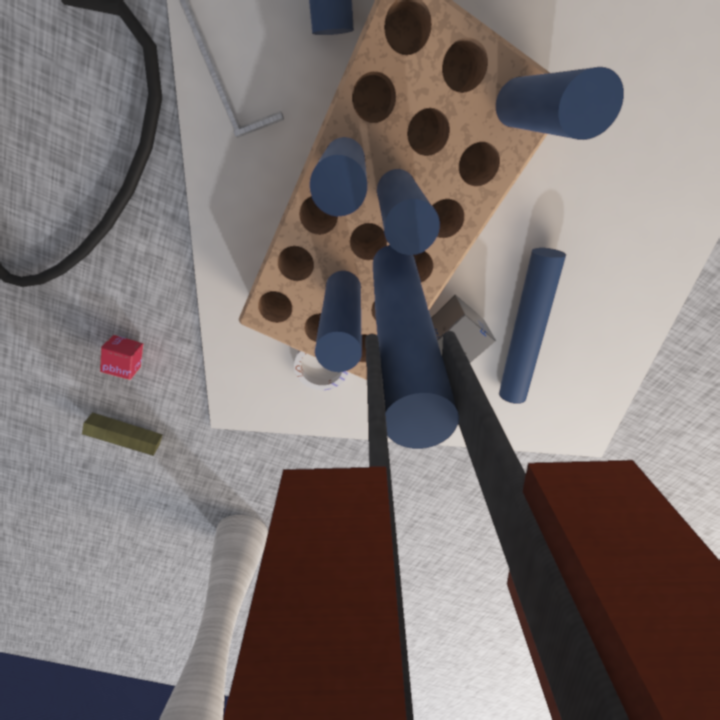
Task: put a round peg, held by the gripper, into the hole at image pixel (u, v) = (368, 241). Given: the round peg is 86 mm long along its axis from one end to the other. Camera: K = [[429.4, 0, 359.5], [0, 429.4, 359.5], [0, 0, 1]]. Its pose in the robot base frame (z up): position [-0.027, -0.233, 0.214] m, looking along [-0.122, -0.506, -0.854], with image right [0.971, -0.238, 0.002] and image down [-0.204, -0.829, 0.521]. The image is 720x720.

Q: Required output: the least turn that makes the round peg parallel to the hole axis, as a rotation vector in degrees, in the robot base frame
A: [-3, 1, 0]
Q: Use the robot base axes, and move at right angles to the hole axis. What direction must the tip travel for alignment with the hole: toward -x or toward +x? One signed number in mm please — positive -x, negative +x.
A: 8.5
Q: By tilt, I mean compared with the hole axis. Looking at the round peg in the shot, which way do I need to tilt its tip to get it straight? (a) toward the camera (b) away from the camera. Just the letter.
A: b
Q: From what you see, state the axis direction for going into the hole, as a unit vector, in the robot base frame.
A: [0.00, 0.00, -1.00]
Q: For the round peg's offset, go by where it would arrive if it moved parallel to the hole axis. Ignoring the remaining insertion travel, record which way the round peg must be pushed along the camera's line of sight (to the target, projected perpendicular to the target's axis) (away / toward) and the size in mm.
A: Toward, 2.1 mm
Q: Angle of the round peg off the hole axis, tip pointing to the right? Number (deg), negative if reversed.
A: 1
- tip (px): (393, 264)
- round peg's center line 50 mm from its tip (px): (405, 333)
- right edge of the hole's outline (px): (387, 238)
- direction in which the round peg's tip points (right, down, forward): [0.00, -0.57, 0.82]
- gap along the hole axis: 28.1 mm
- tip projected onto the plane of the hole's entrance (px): (389, 243)
